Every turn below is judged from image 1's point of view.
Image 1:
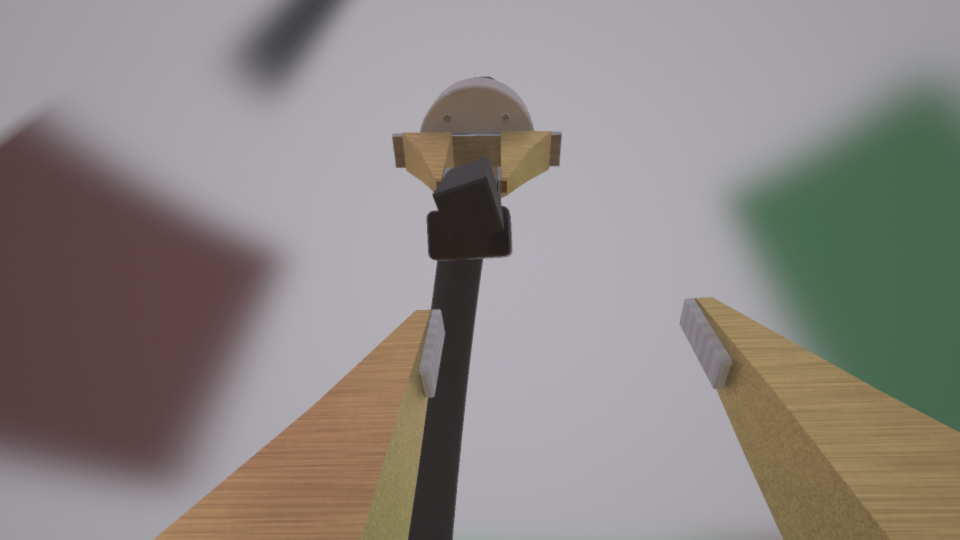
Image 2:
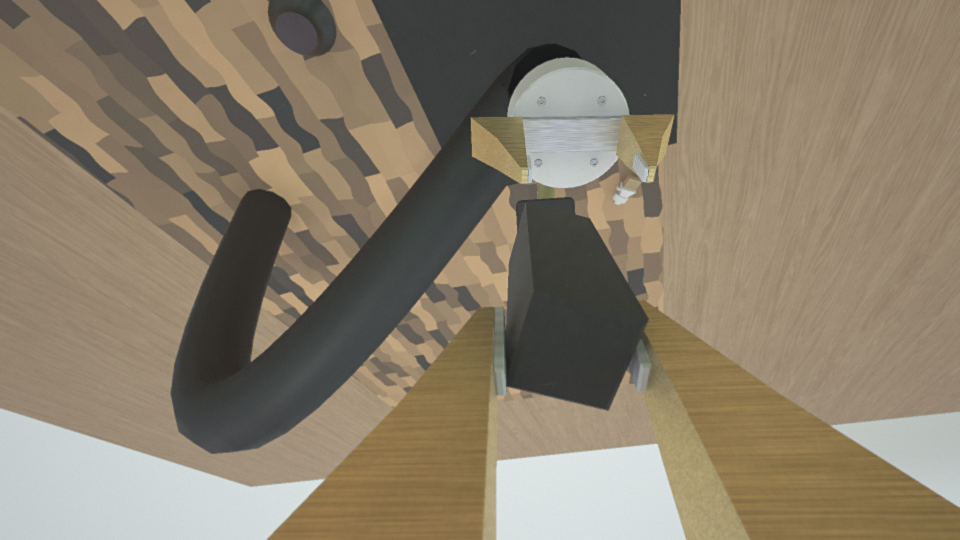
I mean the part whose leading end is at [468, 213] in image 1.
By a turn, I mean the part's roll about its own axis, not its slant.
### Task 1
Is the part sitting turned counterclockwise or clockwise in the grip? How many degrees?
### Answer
18° counterclockwise
